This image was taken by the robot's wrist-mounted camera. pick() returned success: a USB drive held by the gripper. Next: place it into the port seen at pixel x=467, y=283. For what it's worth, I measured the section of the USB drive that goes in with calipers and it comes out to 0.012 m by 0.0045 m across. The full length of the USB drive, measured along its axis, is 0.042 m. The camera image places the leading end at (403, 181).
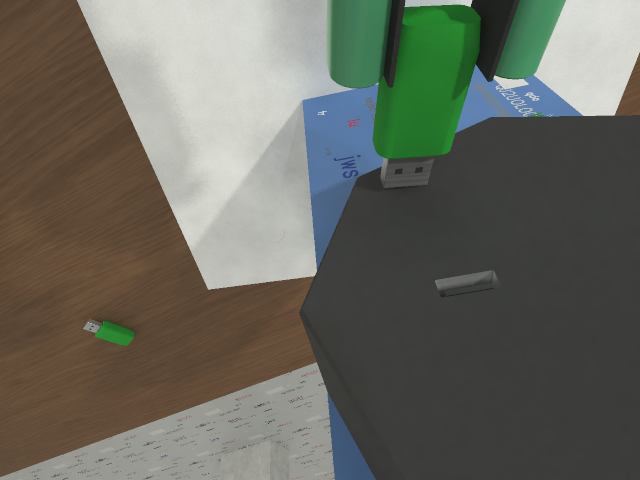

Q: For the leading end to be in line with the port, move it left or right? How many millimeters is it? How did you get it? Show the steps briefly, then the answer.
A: Leading end at (403, 181), port at (467, 283)
Gap along the axis ≈ 1.4 mm
Pushed straight in, it lands at (403, 185)
Its miss has a component of 62.7 px left
Scale that way ≈ 4.33 px/mm
Offset = 62.7 / 4.33 = 14.5 mm
So: Right, 14.5 mm
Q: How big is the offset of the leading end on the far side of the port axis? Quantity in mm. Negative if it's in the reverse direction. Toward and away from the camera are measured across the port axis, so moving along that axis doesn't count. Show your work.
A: Leading end at (403, 181), port at (467, 283)
Gap along the axis ≈ 1.4 mm
Pushed straight in, it lands at (403, 185)
Its miss has a component of 96.6 px farther from the camera
Scale that way ≈ 2.81 px/mm
Offset = 96.6 / 2.81 = 34.4 mm
So: 34.4
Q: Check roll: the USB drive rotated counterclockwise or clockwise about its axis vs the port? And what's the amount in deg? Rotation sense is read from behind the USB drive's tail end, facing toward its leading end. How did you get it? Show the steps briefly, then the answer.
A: Across its leading end, its midline runs from (381, 183) to (425, 179)
Matched to the port, that would run from (381, 182) to (425, 180)
So it's rolled about 1° counterclockwise
So: Counterclockwise, 1°
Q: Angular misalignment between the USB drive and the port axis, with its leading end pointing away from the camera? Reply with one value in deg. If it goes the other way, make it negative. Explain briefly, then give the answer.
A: If it were straight, the USB drive would be seen about 54° from end-on
It's seen about 49° from end-on
Its tail end leans 54 - 49 = 5° closer to the camera, so its leading end points farther from the camera
So: 5
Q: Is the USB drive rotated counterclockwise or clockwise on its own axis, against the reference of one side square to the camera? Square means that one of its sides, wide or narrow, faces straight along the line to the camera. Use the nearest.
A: Counterclockwise
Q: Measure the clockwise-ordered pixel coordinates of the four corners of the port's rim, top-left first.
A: (434, 280), (493, 270), (502, 287), (441, 297)
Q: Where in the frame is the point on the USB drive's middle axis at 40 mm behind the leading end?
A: (434, 28)
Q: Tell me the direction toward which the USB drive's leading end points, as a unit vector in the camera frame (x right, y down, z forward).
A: [0.01, 0.64, 0.77]
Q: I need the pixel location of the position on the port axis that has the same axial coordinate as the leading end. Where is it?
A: (468, 279)
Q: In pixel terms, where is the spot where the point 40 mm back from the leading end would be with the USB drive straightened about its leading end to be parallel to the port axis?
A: (394, 22)
